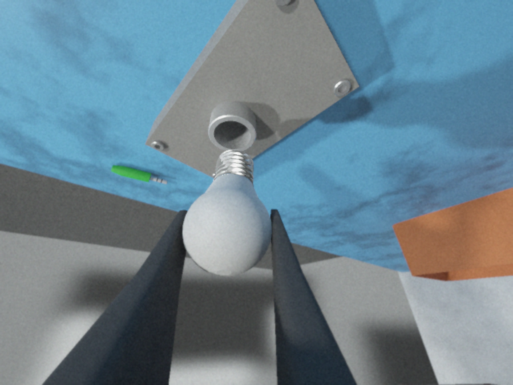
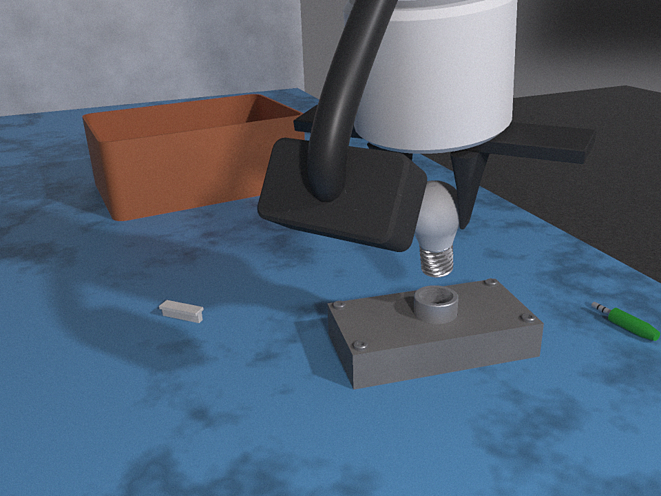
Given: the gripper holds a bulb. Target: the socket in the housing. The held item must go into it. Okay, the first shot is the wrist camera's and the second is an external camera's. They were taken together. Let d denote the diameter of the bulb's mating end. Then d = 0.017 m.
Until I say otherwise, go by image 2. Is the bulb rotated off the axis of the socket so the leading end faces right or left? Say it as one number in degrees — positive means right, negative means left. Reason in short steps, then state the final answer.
Leading end at [437, 268]
30 mm back along its center line: [434, 219]
If it were straight, that would be at [439, 214]
The difference has a component of 4.5 px left
At about 2.05 px/mm, that's 4.5 / 2.05 = 2.2 mm
Its back end leans asin(2.2 / 30) = 4° that way, so its leading end points right
=> 4
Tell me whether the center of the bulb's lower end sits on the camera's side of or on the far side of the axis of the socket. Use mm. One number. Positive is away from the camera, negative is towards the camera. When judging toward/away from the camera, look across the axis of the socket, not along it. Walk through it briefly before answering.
Image 2: leading end at [437, 268], socket at [436, 295]
Image 1: leading end at [235, 163], socket at [232, 136]
Let g be the gap along the axis, d the offset away from image 2's camera, and s the offset to the right in image 2
s ≈ -0.1 mm
In image 2 it looks 13.9 mm out along the axis: 0.88 g + 0.48 d = 13.9
In image 1 it looks 2.5 mm across the axis (right is positive): 0.5 d - 0.86 s = 2.5
Solving: g = 13.2 mm, d = 4.8 mm
=> 4.8
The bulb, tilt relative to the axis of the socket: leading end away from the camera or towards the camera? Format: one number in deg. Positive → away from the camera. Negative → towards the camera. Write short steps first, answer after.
If it were straight, the bulb would be seen about 64° from end-on
It's seen about 53° from end-on
Its back end leans 64 - 53 = 11° towards the camera, so its leading end points away from the camera
=> 11
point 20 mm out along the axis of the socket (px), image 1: [229, 169]
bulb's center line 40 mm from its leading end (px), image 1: [227, 241]
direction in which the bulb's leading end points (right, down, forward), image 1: [-0.01, -0.73, 0.69]
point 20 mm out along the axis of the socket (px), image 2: [437, 260]
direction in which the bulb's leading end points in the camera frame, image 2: [0.14, 0.81, 0.57]
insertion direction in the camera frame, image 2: [0.03, 0.91, 0.41]
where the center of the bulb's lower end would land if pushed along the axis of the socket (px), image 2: [436, 290]
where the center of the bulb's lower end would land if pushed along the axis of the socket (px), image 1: [236, 142]
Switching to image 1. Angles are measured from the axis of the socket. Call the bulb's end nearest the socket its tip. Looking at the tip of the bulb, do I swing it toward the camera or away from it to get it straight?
Toward
